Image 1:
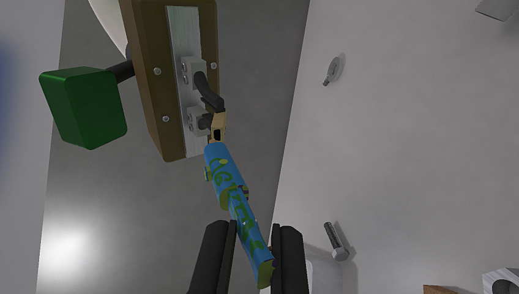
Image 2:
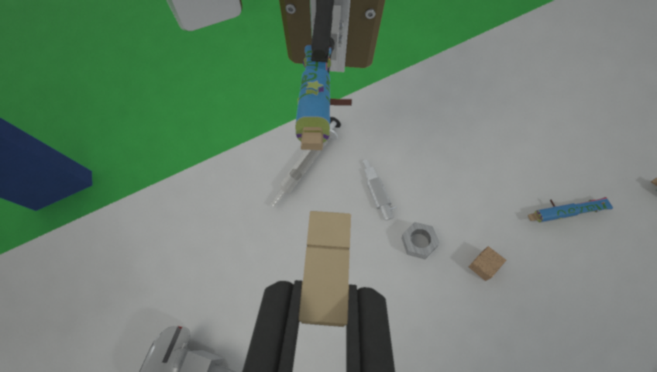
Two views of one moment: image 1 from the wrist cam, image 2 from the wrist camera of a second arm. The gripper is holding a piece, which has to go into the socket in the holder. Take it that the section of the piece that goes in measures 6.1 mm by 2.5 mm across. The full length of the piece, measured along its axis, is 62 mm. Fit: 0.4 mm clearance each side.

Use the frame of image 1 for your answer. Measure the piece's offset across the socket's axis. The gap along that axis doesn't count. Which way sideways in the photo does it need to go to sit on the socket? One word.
right
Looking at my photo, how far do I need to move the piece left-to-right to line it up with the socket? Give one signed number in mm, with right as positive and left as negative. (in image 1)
+1 mm
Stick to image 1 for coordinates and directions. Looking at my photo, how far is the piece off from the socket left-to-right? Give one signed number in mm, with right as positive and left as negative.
-1 mm
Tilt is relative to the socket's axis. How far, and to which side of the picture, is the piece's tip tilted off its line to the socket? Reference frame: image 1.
17° to the left
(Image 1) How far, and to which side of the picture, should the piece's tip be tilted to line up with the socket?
17° to the right
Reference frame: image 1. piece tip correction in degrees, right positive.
17
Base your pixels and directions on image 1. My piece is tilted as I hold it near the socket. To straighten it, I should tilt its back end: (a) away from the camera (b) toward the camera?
a
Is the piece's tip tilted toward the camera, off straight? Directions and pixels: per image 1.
No.
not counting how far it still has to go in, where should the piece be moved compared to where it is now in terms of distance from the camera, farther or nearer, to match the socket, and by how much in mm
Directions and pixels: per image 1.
farther, 6 mm
